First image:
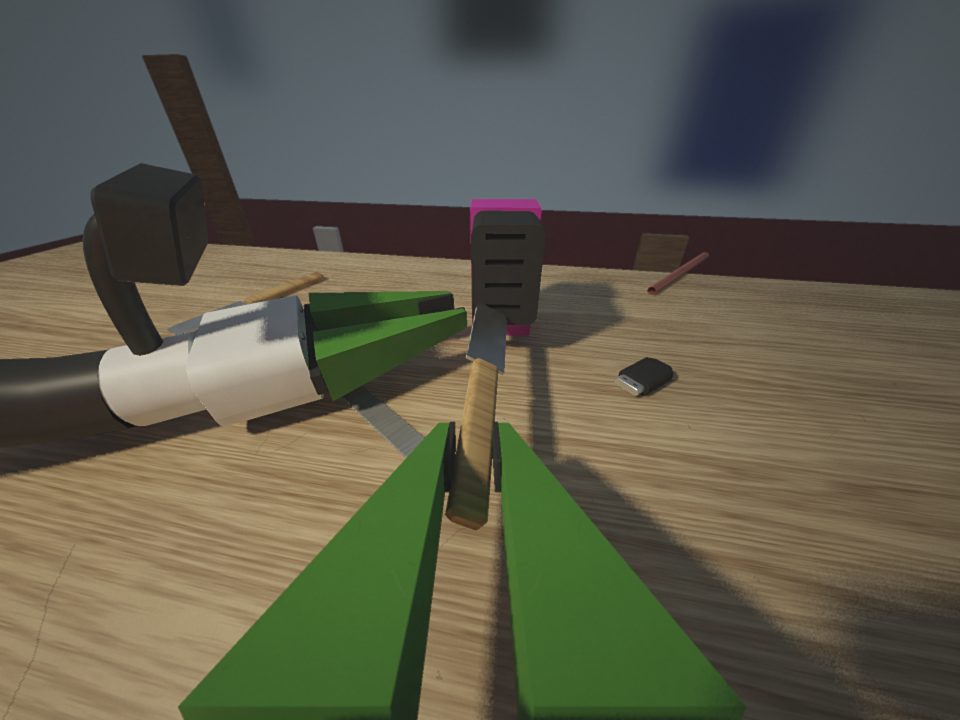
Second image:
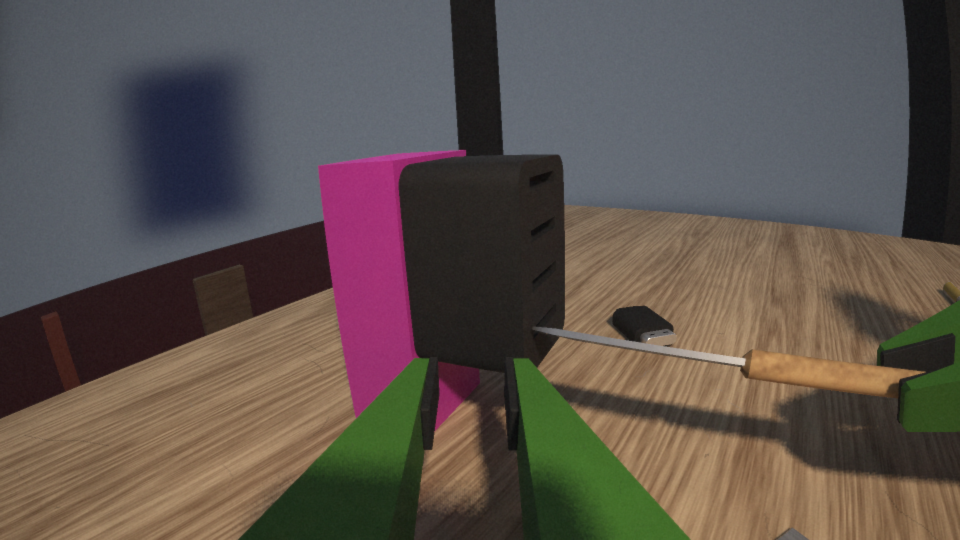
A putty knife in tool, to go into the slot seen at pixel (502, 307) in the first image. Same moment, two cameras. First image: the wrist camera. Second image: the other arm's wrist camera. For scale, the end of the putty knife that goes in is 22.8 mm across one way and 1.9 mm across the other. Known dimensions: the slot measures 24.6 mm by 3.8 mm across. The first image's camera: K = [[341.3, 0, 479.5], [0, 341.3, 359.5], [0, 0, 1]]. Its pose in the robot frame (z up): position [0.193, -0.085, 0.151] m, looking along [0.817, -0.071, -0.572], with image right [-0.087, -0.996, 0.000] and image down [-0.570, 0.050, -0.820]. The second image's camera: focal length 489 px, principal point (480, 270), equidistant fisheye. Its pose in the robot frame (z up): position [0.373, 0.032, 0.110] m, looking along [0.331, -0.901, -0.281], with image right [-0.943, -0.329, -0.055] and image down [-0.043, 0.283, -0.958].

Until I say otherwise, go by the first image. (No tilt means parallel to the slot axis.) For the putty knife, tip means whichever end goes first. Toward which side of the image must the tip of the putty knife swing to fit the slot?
Left
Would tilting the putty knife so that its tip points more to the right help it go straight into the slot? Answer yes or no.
no
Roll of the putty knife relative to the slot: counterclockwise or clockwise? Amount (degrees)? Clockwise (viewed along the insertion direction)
27.8° clockwise
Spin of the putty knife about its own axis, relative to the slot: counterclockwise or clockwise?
clockwise
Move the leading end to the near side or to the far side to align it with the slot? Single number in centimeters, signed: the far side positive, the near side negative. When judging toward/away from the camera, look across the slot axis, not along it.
-0.04
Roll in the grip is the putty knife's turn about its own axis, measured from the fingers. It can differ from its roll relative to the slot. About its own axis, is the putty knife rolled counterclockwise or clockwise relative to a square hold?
clockwise
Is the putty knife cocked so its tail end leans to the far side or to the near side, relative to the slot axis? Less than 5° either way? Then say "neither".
neither
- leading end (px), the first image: (492, 309)
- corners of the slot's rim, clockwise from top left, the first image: (484, 304), (520, 304), (520, 309), (484, 309)
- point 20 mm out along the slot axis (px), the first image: (503, 321)
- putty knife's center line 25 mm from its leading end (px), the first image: (489, 327)
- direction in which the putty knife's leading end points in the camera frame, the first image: [0.09, -0.59, 0.80]
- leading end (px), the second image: (542, 330)
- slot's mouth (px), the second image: (545, 319)
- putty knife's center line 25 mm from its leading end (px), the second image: (617, 343)
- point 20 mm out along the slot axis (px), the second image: (603, 326)
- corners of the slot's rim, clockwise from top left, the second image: (556, 302), (556, 312), (533, 339), (533, 328)
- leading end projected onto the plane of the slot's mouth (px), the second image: (538, 330)
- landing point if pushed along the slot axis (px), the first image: (492, 308)
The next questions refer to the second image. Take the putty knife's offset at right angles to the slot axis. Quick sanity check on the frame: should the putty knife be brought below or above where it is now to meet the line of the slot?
Above
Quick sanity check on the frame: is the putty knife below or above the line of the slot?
Below
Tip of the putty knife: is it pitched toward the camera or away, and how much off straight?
Away, 2.9°
